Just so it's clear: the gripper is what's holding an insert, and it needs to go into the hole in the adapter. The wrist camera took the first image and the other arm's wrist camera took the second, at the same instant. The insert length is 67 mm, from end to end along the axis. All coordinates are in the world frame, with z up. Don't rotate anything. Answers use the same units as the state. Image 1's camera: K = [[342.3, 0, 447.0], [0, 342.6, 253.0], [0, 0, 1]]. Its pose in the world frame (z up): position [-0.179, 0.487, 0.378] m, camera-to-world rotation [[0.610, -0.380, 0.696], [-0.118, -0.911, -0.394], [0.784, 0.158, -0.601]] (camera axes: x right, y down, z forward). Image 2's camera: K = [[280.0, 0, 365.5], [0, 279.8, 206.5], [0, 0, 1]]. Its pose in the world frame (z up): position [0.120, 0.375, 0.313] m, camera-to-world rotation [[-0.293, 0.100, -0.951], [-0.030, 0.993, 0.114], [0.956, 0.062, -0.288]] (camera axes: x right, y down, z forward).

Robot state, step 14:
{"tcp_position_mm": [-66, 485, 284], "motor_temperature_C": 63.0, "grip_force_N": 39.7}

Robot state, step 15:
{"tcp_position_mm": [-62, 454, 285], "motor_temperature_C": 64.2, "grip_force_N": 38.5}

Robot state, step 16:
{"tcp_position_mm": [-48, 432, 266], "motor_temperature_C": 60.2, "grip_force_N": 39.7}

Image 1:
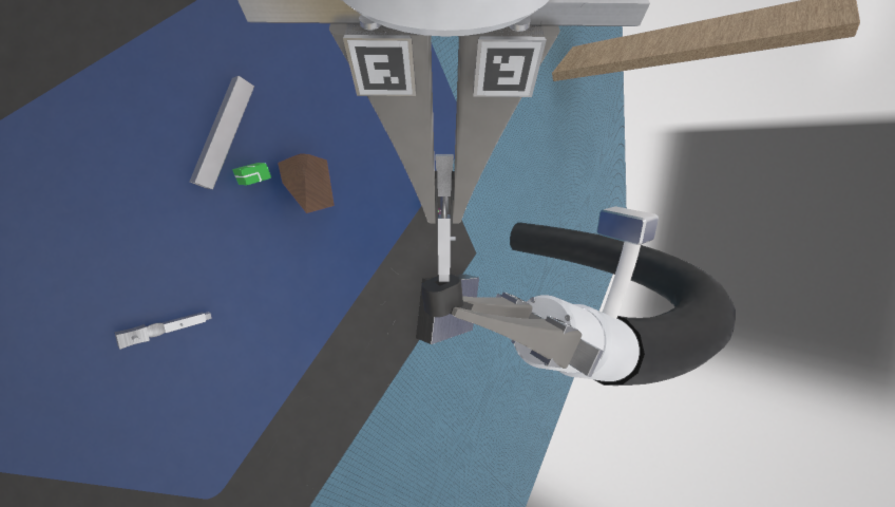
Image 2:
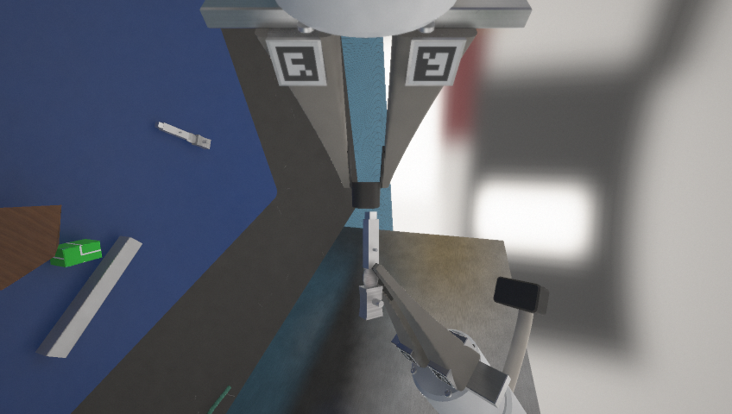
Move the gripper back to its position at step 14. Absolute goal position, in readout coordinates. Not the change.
[-66, 485, 284]
